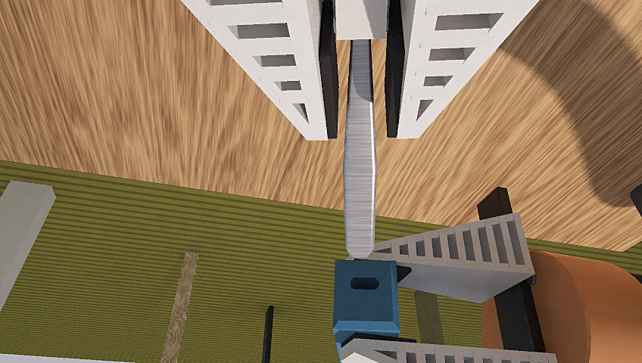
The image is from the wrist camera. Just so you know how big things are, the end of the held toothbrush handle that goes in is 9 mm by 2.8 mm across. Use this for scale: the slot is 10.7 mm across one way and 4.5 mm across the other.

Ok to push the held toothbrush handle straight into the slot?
No. Swing the held toothbrush handle's tail end 15 degrees nearer to the camera, pivoting on its leading end. Move the held toothbrush handle 1.5 mm to the right. Then guide it straight in.
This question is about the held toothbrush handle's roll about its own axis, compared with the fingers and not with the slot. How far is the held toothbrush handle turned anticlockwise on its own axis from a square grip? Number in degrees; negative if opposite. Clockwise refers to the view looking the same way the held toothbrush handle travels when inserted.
0
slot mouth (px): (364, 283)
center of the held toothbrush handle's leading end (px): (359, 255)
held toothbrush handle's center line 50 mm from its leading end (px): (360, 121)
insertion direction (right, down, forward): [0.09, 0.57, 0.82]
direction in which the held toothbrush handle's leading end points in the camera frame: [0.06, 0.76, 0.65]
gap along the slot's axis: 23.1 mm
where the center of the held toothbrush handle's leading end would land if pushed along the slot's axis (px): (360, 282)
